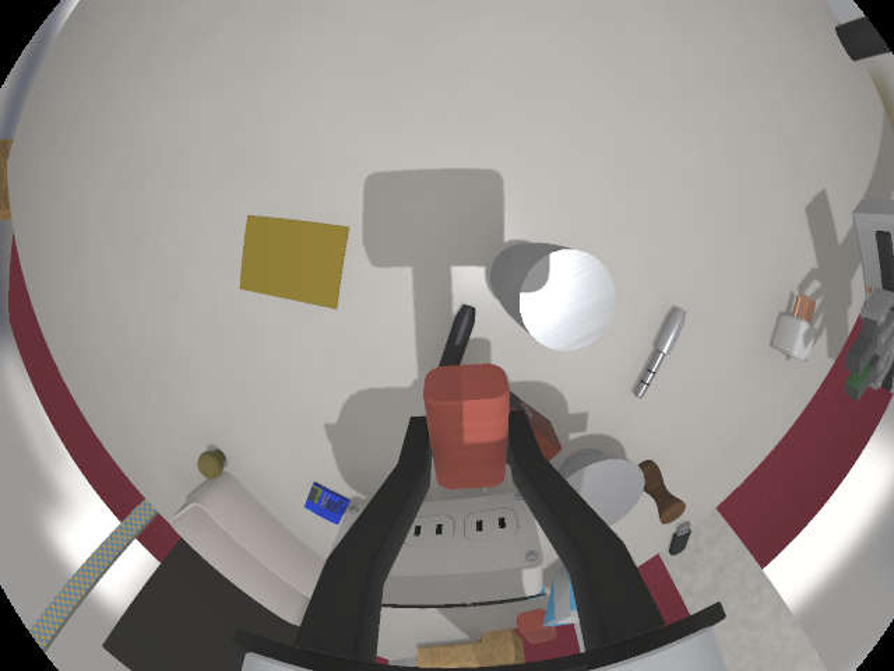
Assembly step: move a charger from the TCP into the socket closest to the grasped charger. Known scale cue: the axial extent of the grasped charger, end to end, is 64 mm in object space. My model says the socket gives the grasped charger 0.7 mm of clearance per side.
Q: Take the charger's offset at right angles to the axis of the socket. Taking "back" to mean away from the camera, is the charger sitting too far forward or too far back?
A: too far forward
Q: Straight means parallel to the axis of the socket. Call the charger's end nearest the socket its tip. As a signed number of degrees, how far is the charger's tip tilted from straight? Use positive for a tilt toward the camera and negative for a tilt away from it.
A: -11°
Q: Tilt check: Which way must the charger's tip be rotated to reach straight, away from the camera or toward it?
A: The tip must be rotated 11° toward the camera.
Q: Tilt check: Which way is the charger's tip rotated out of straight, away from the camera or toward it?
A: The tip is rotated 11° away from the camera.
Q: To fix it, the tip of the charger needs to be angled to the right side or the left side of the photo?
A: It needs to be angled to the right side.
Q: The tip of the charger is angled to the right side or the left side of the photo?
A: It is angled to the left side.
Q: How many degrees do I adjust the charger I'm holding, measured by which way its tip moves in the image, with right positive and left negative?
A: 5°
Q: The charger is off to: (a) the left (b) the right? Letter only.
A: a
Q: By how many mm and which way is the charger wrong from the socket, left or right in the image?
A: 6 mm left
